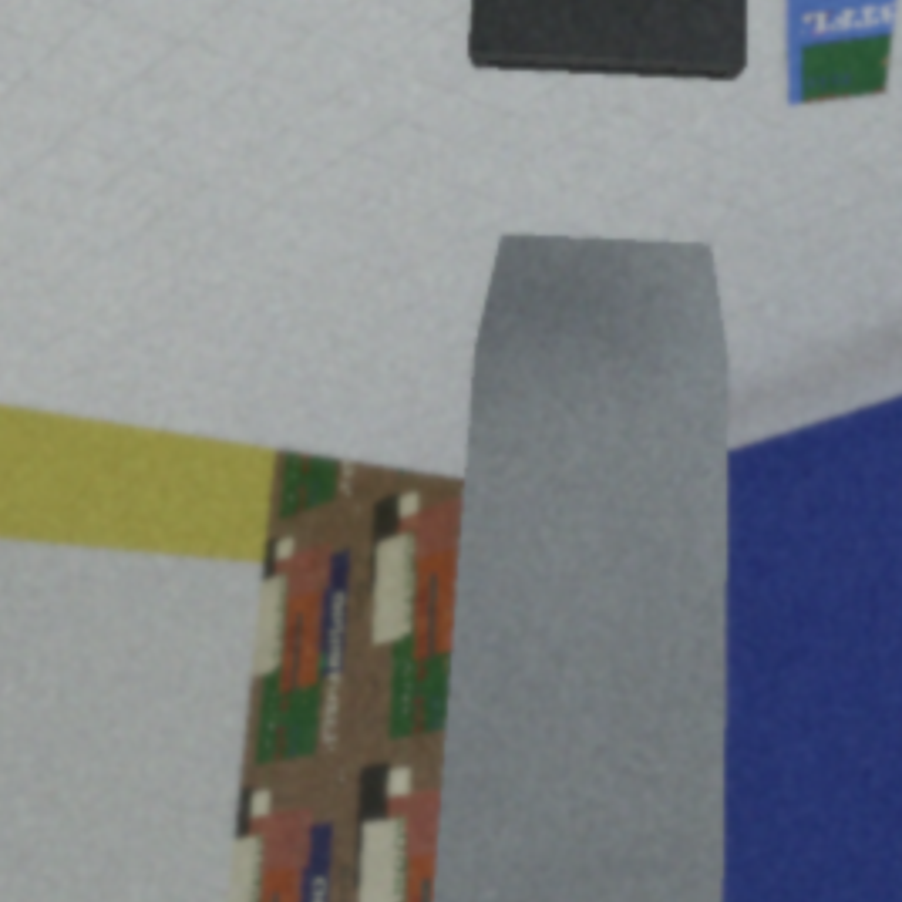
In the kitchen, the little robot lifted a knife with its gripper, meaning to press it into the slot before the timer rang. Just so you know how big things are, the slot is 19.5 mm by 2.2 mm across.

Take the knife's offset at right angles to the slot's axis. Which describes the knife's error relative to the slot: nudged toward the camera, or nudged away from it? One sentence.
It's nudged toward the camera.
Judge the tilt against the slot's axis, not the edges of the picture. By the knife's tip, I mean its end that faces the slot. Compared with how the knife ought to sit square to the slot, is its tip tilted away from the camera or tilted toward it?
Toward it
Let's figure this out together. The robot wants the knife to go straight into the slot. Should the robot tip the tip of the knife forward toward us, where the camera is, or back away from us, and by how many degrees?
Back away from us, 3 degrees.
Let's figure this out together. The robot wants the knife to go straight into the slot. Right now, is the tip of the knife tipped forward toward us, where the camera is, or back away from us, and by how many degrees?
Forward toward us, 3 degrees.
